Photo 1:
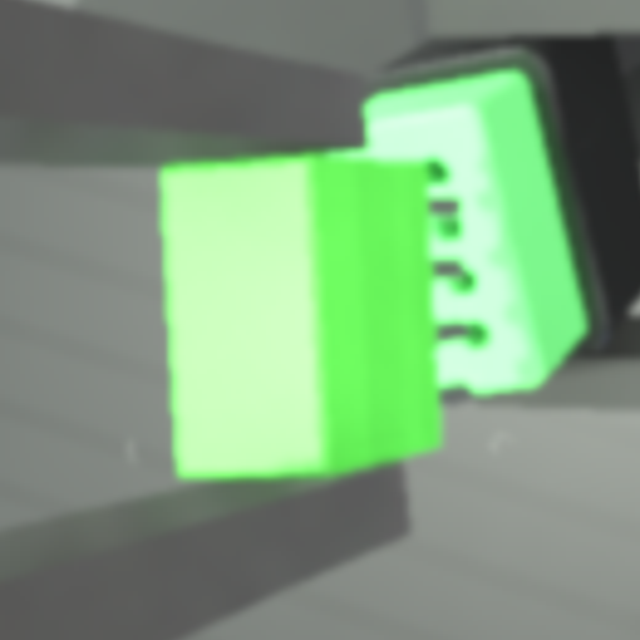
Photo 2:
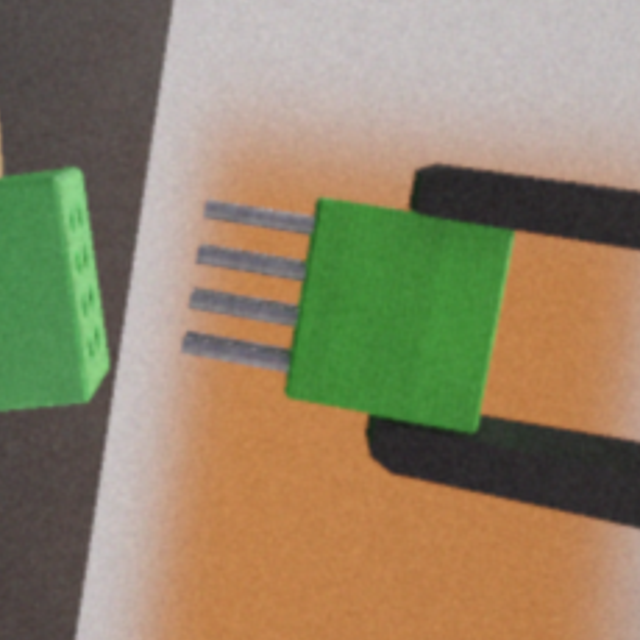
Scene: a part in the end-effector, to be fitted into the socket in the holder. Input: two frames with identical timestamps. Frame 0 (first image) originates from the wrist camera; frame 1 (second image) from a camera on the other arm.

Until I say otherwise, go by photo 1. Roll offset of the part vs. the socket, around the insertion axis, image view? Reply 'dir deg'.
cw 5
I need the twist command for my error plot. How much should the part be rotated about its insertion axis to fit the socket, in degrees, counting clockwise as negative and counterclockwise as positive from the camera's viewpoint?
5°
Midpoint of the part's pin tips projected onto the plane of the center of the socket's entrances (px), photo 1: [482, 251]
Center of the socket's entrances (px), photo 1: [429, 259]
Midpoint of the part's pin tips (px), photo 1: [428, 300]
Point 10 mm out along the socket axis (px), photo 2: [206, 266]
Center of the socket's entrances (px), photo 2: [85, 280]
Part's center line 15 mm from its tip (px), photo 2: [390, 308]
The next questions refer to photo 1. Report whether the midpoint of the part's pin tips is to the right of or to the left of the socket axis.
Right
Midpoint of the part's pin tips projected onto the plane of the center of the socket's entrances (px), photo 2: [78, 288]
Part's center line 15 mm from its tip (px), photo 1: [310, 312]
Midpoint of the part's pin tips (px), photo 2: [194, 275]
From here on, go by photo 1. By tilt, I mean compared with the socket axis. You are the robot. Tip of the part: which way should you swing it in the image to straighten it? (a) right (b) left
b
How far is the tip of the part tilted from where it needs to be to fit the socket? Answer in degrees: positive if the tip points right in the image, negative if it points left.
+3°
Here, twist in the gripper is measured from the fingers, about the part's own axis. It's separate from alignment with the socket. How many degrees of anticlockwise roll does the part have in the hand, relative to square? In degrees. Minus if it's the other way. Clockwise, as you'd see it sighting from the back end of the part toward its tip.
-3
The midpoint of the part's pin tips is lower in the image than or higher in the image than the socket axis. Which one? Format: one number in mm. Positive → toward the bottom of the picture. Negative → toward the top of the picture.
-1
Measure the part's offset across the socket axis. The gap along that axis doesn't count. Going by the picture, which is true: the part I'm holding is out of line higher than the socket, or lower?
higher
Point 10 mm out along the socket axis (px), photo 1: [367, 312]
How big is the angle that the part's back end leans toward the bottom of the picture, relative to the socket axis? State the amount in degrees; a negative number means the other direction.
-16
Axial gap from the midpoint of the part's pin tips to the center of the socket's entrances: 9 mm
